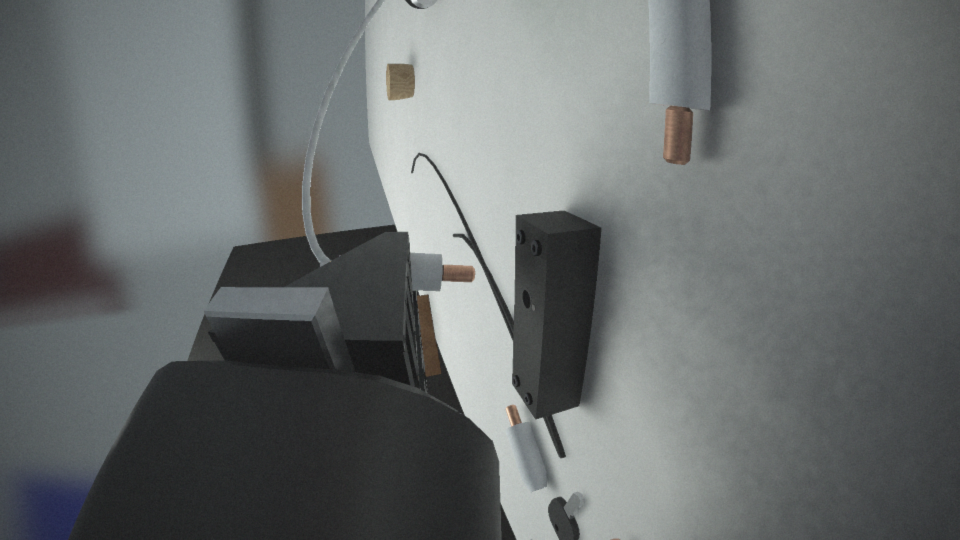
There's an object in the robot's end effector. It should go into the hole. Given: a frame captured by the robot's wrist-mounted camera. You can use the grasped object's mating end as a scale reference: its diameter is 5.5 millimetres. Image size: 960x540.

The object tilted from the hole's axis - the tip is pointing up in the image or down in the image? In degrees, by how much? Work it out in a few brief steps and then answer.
Tip at [474, 274]
20 mm back along its center line: [412, 271]
If it were straight, that would be at [413, 283]
The difference has a component of 12.0 px up in the image
At about 3.16 px/mm, that's 12.0 / 3.16 = 3.8 mm
Its tail end leans asin(3.8 / 20) = 11° that way, so its tip points down in the image
Answer: 11° down
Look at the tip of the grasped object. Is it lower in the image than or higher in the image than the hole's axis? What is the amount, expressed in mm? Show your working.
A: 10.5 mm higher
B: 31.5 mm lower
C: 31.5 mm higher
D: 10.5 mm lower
Tip at [474, 274], hole at [526, 299]
Gap along the axis ≈ 12.0 mm
Pushed straight in, it lands at [508, 269]
Its miss has a component of 32.7 px up in the image
Scale that way ≈ 3.12 px/mm
Offset = 32.7 / 3.12 = 10.5 mm
Answer: A
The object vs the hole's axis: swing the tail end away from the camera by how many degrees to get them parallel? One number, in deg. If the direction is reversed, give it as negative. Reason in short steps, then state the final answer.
If it were straight, the object would be seen about 74° from end-on
It's seen about 80° from end-on
Its tail end leans 80 - 74 = 6° away from the camera, so its tip points towards the camera
Answer: -6
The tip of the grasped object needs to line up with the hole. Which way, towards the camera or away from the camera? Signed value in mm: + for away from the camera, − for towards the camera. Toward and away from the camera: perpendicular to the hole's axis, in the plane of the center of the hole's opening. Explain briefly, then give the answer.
Tip at [474, 274], hole at [526, 299]
Gap along the axis ≈ 12.0 mm
Pushed straight in, it lands at [508, 269]
Its miss has a component of 12.9 px away from the camera
Scale that way ≈ 1.16 px/mm
Offset = 12.9 / 1.16 = 11.1 mm
Answer: -11.1
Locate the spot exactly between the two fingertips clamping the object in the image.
[401, 261]
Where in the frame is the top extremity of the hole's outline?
[525, 289]
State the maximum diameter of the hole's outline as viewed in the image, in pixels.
19
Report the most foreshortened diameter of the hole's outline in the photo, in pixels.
7
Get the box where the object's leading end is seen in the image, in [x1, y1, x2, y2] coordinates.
[473, 268, 475, 280]
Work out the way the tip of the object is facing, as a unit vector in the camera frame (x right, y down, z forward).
[0.98, 0.05, 0.17]
